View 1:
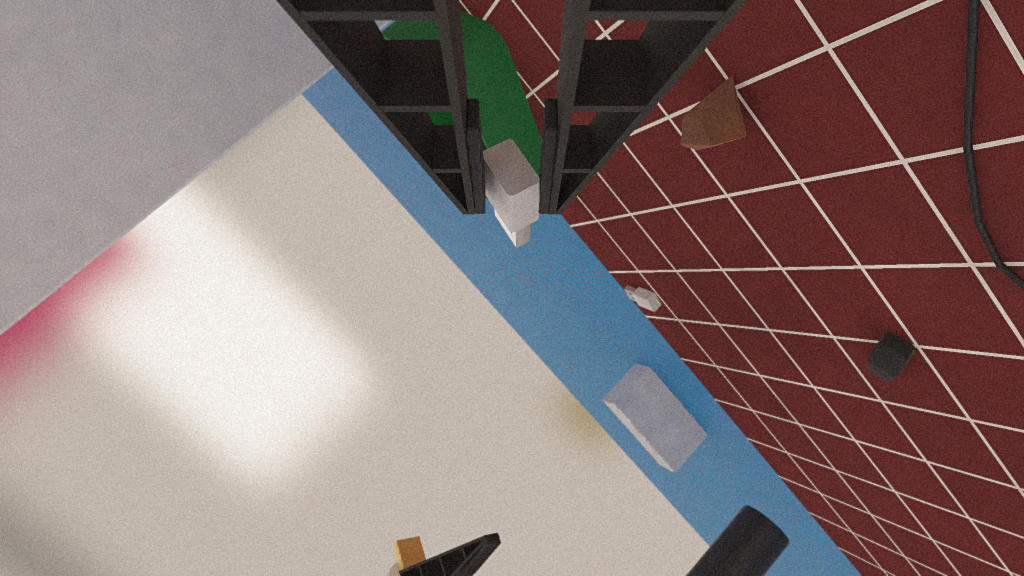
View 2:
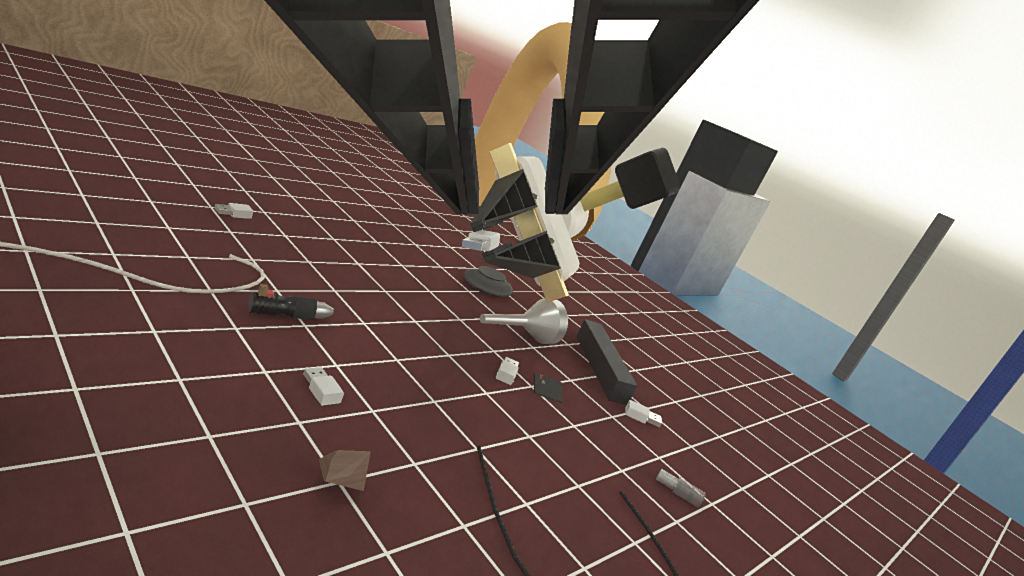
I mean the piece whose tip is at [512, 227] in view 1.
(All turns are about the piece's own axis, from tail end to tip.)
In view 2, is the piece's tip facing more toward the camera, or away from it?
toward
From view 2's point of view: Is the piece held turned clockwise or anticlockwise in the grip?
clockwise
